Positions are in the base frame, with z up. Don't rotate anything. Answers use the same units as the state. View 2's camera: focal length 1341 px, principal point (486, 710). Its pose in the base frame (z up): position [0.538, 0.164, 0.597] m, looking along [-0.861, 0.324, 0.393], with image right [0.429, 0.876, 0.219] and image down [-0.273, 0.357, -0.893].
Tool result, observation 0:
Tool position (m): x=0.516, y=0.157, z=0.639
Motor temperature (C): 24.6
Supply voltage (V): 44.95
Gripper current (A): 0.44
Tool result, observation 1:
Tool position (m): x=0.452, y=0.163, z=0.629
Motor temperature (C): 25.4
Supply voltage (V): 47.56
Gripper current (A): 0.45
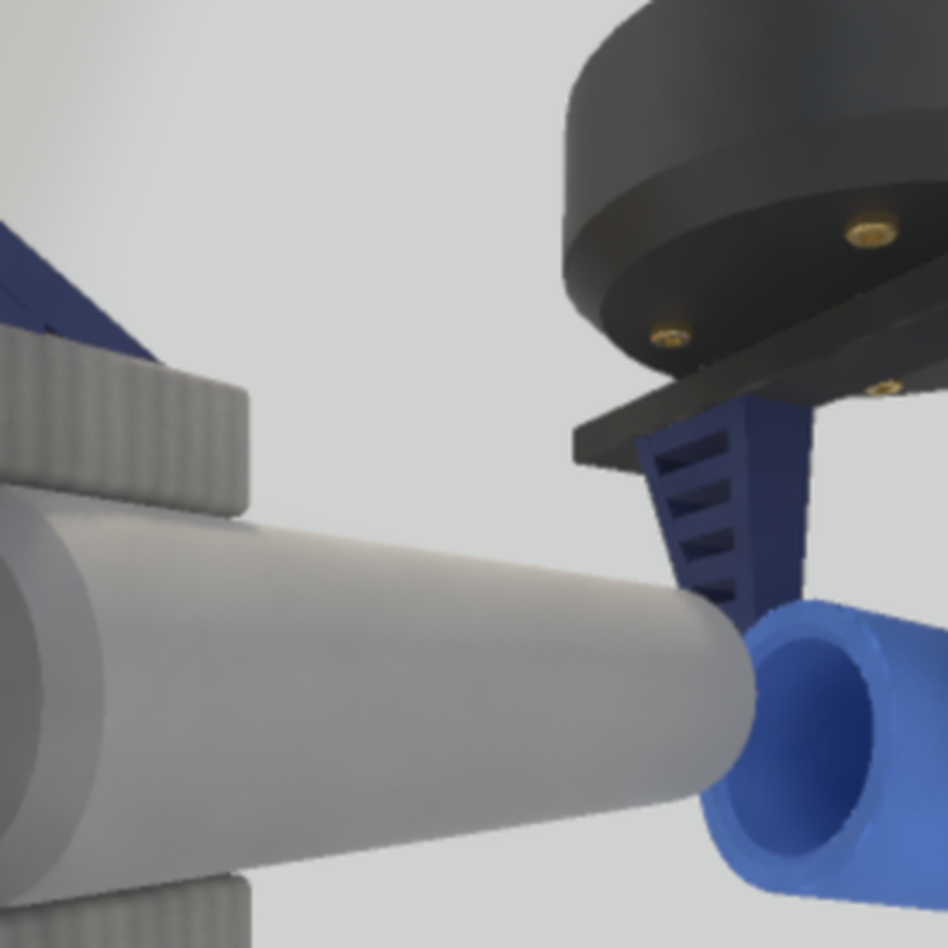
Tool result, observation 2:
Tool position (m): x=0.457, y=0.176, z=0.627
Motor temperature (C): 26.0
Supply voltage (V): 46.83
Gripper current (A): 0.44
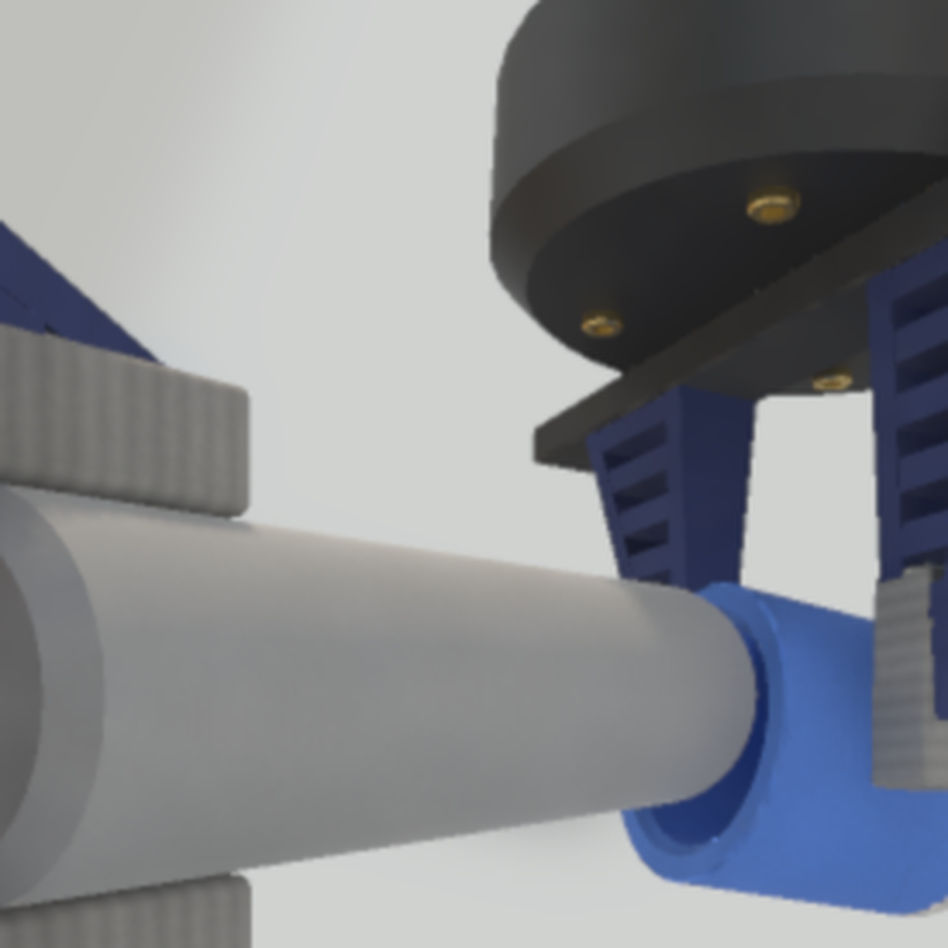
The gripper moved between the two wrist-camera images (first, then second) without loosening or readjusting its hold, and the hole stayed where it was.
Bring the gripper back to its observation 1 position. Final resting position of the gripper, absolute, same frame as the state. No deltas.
x=0.452, y=0.163, z=0.629
